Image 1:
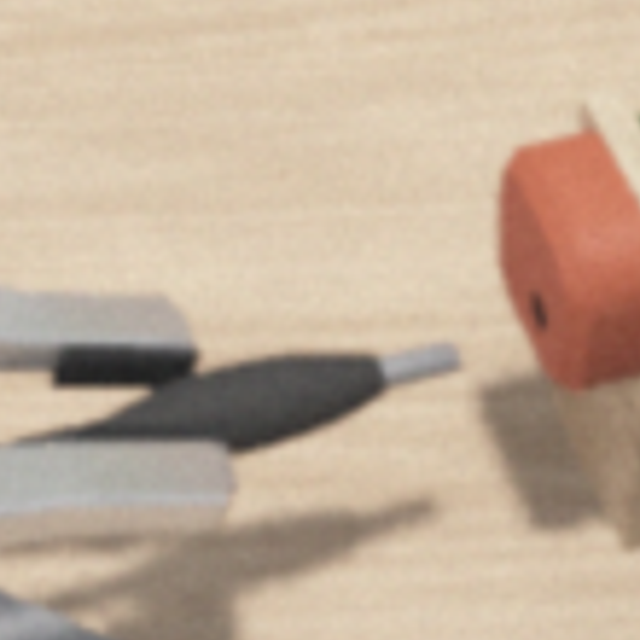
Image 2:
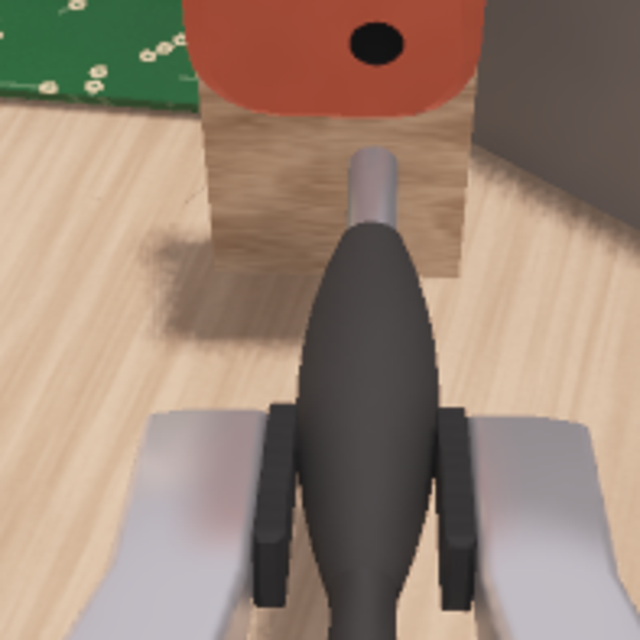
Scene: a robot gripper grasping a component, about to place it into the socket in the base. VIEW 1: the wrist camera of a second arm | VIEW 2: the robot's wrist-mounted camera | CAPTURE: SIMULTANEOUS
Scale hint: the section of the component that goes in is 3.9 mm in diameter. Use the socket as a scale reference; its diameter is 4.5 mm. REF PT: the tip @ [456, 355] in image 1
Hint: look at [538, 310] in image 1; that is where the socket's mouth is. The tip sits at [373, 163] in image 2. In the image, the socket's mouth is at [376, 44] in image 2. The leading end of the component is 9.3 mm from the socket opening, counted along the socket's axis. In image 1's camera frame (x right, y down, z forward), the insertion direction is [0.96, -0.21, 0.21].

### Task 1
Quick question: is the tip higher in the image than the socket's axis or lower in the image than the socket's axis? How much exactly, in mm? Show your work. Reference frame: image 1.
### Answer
Tip at [456, 355], socket at [538, 310]
Gap along the axis ≈ 9.3 mm
Pushed straight in, it lands at [536, 335]
Its miss has a component of 24.2 px down in the image
Scale that way ≈ 9.2 px/mm
Offset = 24.2 / 9.2 = 2.6 mm
=> 2.6 mm lower
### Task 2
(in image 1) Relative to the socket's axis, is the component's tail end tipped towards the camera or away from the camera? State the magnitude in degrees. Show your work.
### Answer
If it were straight, the component would be seen about 77° from end-on
It's seen about 77° from end-on
Its tail end leans 77 - 77 = 0°
=> 0°
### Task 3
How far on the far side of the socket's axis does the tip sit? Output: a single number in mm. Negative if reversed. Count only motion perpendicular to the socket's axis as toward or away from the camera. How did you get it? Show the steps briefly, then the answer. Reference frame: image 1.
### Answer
Image 1: tip at [456, 355], socket at [538, 310]
Image 2: tip at [373, 163], socket at [376, 44]
Let g be the gap along the axis, d the offset away from image 1's camera, and s the offset downward in image 1
s ≈ 2.6 mm
In image 1 it looks 9.9 mm out along the axis: 0.96 g + 0.27 d = 9.9
In image 2 it looks 0.0 mm across the axis (right is positive): -0.62 d + 0.79 s = 0.0
Solving: g = 9.4 mm, d = 3.3 mm
=> 3.3
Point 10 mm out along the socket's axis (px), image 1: [451, 331]
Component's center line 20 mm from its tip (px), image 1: [278, 399]
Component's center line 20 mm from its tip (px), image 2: [368, 360]
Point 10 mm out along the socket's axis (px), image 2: [374, 128]
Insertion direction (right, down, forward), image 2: [0.01, -0.77, 0.63]
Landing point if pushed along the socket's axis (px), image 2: [375, 85]
